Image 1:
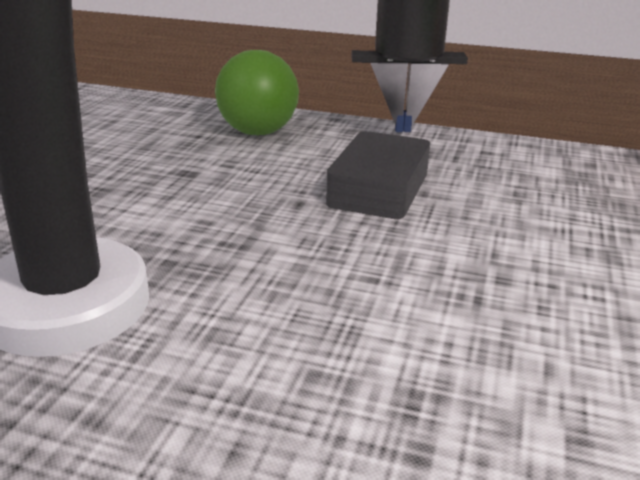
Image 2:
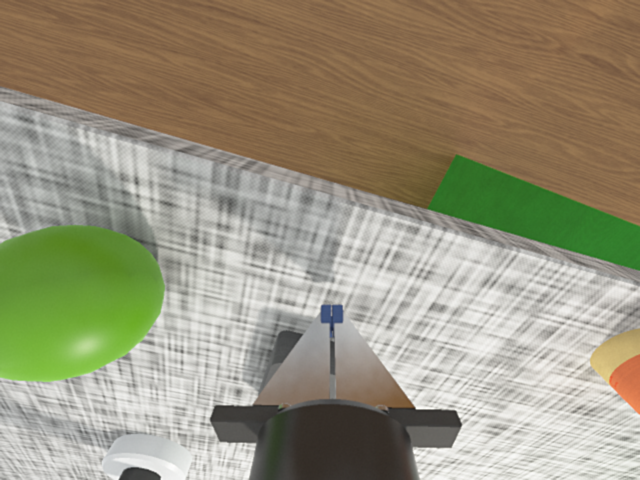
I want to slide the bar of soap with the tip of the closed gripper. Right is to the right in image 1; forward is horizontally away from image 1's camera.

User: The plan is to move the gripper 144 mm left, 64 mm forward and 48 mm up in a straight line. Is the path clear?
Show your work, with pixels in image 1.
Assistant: Path of the gripper's tip: [402, 130] to [241, 53]
Height above the table: 15 mm to 63 mm
After 98 mm, a finger hits the ball at [295, 78].
Answer: No.
